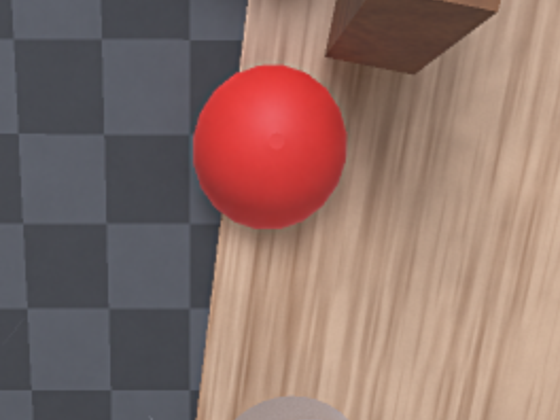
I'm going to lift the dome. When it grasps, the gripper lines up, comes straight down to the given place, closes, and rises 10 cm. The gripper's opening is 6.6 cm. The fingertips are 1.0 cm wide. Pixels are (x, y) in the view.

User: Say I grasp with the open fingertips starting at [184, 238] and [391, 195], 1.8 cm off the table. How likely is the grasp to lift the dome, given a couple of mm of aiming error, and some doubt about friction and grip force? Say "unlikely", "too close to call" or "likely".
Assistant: unlikely
